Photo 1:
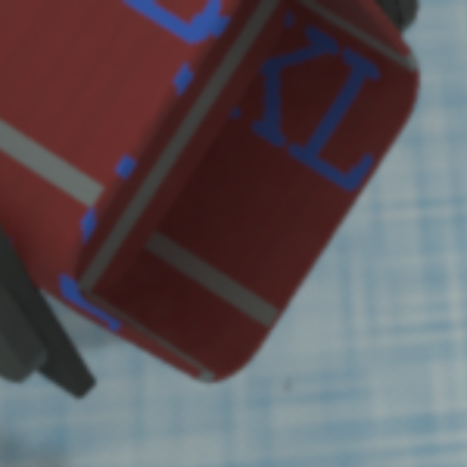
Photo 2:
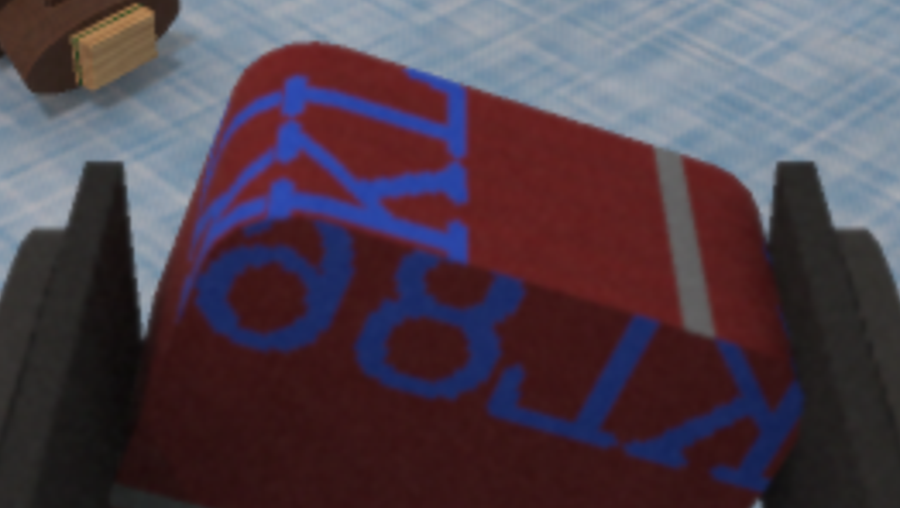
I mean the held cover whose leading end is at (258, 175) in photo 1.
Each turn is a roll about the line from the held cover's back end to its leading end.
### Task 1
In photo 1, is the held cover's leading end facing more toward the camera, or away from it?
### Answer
toward
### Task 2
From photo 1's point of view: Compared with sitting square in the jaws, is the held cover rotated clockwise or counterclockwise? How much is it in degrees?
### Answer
counterclockwise, 20.9°
